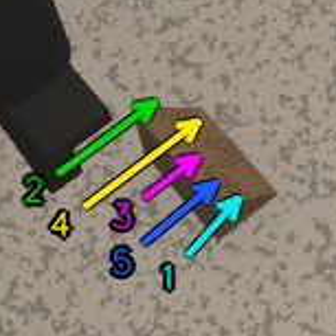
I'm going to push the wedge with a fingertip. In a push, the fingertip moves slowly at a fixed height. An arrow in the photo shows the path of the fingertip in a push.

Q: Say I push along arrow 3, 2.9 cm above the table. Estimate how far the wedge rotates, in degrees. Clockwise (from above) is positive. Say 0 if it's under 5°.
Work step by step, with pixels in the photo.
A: The push goes from [145, 196] to [197, 157].
In the photo, it goes mostly right.
The center of mass is at [200, 167]. Projected to the push's height, it's at [199, 155].
The push's line passes through the center of mass.
Pushing right, through the center of mass, slides it with almost no turn.
Answer: 0
